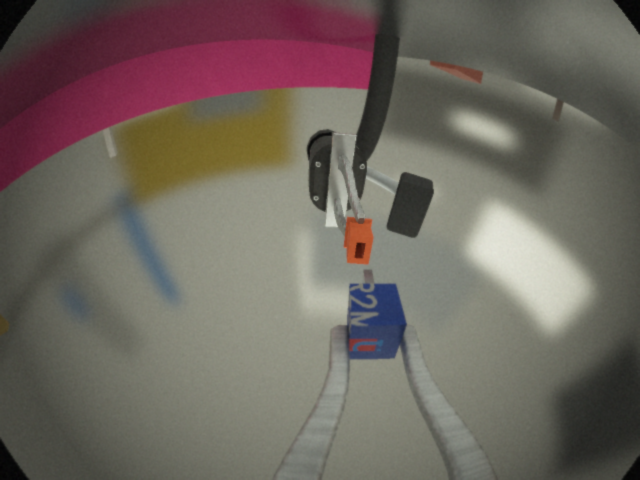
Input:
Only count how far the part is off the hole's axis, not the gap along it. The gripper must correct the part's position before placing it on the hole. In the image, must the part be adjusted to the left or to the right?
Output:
To the left
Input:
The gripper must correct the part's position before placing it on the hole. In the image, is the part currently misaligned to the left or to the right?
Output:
To the right
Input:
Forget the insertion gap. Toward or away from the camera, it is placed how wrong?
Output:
Too much toward the camera
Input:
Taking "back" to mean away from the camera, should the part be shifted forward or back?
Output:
back
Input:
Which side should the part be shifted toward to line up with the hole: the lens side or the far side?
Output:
the far side
